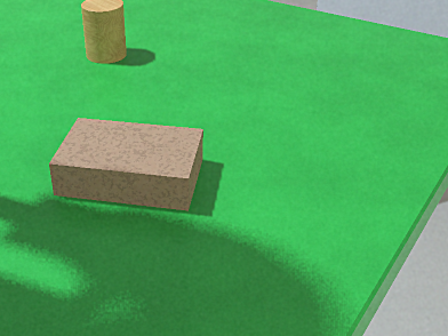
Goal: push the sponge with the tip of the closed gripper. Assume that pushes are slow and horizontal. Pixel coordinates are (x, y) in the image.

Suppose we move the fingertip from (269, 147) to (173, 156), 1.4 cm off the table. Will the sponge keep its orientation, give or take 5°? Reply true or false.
true
